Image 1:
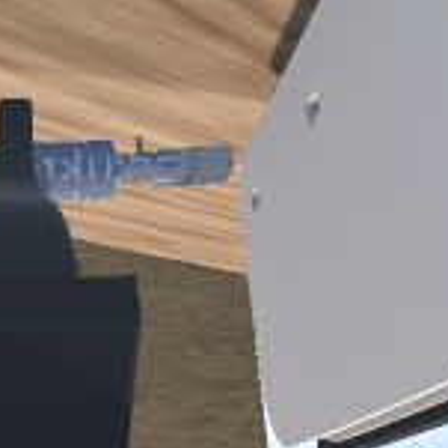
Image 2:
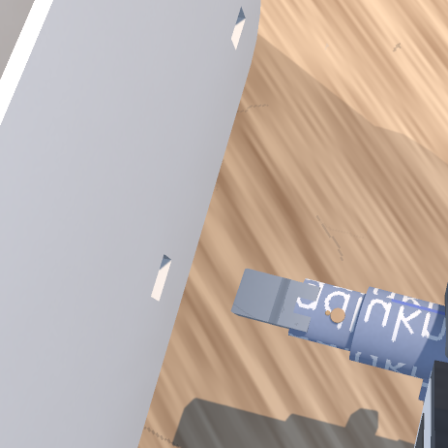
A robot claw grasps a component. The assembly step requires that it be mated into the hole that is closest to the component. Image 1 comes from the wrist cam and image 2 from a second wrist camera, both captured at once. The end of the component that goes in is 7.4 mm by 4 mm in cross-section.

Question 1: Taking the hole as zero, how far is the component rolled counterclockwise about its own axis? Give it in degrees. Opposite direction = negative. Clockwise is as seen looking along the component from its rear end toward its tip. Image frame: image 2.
3

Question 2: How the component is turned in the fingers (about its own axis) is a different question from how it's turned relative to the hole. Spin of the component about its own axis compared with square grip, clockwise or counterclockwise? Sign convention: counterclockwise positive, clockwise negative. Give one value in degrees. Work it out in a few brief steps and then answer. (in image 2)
Across its tip, its midline runs from (233, 313) to (247, 270)
Square in the fingers, that would run from (236, 312) to (244, 270)
So it's rolled about 30° clockwise
So: -30

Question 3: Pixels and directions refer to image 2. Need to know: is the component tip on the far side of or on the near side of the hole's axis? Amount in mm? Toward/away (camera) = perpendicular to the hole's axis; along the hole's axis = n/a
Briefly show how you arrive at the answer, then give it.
Image 2: tip at (240, 291), hole at (161, 277)
Image 1: tip at (228, 164), hole at (312, 107)
Let g be the gap along the axis, d the offset away from image 2's camera, and s the offset downward in image 2
s ≈ 0.0 mm
In image 2 it looks 12.4 mm out along the axis: 0.94 g + 0.35 d = 12.4
In image 1 it looks 8.3 mm across the axis (down is positive): -0.86 d - 0.5 s = 8.3
Solving: g = 16.8 mm, d = -9.7 mm
So: 9.7 mm to the near side

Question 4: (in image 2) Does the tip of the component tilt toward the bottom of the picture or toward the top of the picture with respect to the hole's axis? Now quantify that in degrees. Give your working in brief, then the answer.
Tip at (240, 291)
30 mm back along its center line: (416, 337)
If it were straight, that would be at (419, 323)
The difference has a component of 14.2 px toward the bottom of the picture
At about 6.22 px/mm, that's 14.2 / 6.22 = 2.3 mm
Its rear end leans asin(2.3 / 30) = 4° that way, so its tip points toward the top of the picture
So: 4° up

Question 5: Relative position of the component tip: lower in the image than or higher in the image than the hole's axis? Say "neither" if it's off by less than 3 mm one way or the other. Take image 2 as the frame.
neither
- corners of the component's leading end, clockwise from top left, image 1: (232, 144), (235, 167), (225, 183), (221, 161)
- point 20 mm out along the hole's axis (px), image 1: (201, 117)
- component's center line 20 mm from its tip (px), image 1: (112, 170)
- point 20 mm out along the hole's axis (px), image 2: (271, 297)
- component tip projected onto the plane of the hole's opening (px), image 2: (140, 273)
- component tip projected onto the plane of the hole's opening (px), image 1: (323, 155)

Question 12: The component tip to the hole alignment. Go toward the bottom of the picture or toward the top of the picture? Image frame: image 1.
up

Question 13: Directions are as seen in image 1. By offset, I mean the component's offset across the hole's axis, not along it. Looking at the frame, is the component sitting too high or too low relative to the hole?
Too low
